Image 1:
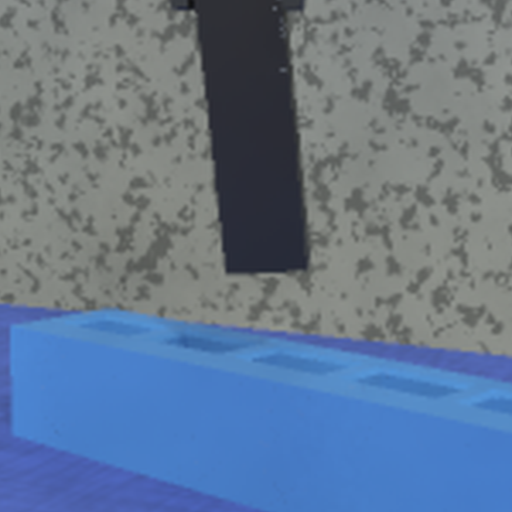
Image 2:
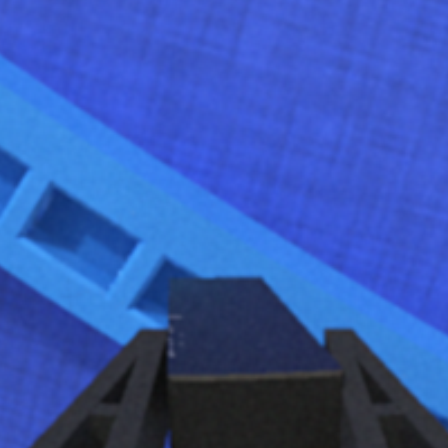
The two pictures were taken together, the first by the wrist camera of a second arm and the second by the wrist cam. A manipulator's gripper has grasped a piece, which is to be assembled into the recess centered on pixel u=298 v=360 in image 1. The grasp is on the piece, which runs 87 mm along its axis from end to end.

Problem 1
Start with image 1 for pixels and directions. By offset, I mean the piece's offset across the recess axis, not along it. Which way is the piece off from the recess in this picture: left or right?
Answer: left
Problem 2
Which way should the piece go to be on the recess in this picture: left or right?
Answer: right
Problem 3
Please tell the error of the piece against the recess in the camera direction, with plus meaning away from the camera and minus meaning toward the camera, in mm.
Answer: -11.0 mm
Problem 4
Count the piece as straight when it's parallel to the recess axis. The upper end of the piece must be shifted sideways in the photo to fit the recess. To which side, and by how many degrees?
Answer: Right, 6°
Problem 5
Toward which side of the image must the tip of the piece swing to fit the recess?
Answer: Left
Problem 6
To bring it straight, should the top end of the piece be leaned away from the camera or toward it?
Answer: Lean it 8 degrees away from the camera.
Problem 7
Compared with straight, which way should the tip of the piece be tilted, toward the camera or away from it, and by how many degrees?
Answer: Toward the camera, 8°
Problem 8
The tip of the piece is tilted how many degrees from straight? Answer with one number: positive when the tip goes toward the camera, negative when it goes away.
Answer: -8°
